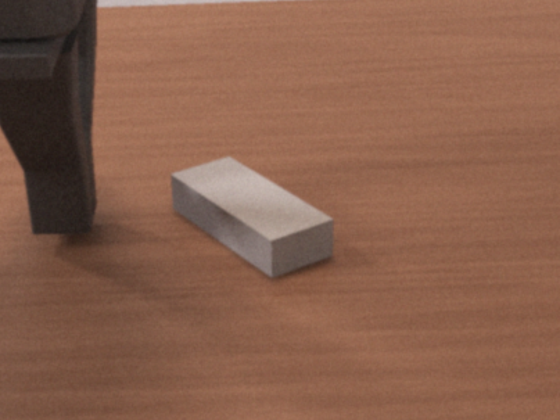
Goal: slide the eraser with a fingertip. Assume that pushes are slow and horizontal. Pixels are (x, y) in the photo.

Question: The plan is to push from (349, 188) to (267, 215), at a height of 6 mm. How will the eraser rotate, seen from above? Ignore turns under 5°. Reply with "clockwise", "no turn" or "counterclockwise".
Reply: clockwise
